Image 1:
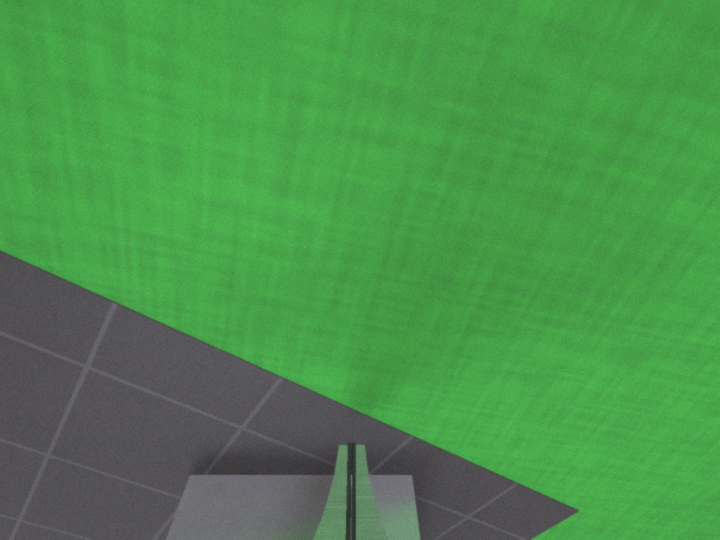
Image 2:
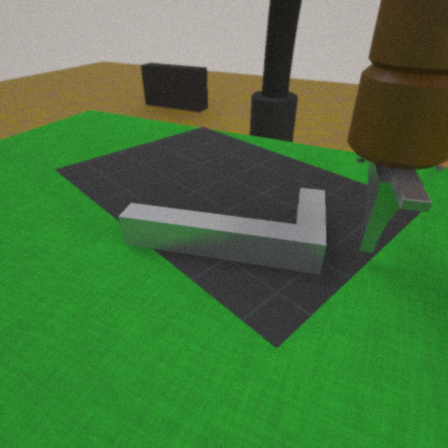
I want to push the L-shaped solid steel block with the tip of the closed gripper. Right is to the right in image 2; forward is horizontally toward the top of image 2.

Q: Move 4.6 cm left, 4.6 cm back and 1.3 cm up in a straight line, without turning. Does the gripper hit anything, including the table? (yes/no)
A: no
